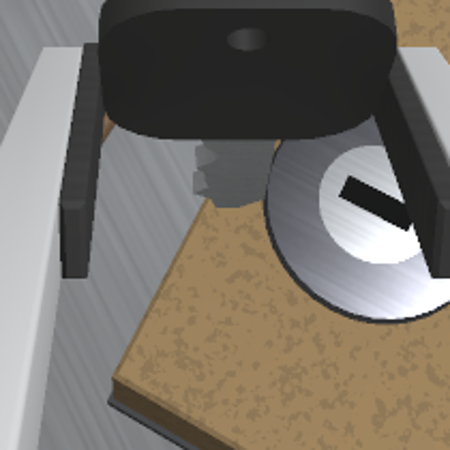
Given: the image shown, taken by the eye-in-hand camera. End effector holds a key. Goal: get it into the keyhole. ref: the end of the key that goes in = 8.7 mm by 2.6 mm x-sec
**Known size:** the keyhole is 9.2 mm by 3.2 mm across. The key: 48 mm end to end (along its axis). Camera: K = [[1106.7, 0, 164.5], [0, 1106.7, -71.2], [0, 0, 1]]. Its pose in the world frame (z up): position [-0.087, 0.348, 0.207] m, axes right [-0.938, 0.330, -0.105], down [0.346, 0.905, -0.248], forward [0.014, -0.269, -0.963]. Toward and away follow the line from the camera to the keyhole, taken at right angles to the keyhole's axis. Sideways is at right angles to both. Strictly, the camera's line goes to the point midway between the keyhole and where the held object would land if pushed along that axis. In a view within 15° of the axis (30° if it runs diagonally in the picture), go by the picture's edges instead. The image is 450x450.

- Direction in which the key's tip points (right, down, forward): [0.00, 0.57, 0.82]
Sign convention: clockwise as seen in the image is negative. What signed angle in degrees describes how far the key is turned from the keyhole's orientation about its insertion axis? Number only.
28
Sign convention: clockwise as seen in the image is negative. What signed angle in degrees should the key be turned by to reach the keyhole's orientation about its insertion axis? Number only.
-28
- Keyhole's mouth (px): [377, 203]
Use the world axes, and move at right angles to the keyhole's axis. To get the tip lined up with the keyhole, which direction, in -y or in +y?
+y
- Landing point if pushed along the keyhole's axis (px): [225, 200]
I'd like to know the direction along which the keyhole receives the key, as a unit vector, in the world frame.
[0.20, 0.19, -0.96]
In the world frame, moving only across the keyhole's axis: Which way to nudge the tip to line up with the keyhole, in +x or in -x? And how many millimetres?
-x, 17.5 mm
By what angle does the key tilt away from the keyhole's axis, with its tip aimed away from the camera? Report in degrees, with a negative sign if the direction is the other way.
-4
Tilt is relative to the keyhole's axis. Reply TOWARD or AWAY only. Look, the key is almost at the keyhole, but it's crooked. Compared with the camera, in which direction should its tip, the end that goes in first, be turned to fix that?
AWAY
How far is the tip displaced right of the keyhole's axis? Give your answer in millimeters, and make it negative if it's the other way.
-16.4
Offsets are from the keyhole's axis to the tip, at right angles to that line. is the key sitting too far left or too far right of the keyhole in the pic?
too far left
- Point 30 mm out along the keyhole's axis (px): [437, 123]
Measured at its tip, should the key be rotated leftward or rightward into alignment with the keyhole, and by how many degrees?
Leftward, 4°
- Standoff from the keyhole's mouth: 1.2 mm
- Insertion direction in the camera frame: [-0.03, 0.48, 0.88]
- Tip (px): [226, 198]
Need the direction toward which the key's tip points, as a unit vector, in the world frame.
[0.21, 0.29, -0.93]
